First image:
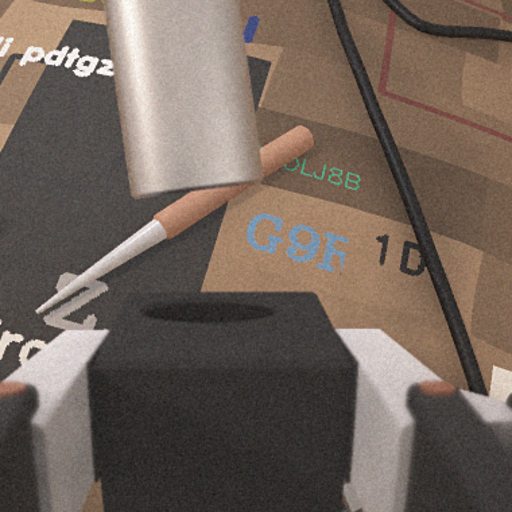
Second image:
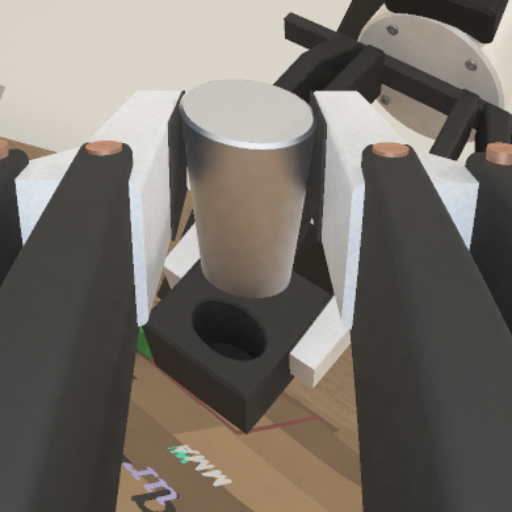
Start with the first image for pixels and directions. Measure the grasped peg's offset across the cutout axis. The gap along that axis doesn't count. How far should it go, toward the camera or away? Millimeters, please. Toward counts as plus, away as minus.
-7.7 mm
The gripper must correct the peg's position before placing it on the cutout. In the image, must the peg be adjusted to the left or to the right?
To the right
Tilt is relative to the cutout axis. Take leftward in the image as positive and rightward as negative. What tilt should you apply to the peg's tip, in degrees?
6.2°
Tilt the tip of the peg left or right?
Left
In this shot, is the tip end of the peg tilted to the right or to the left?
It's tilted to the right.
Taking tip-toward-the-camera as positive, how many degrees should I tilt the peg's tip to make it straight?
-5.9 degrees
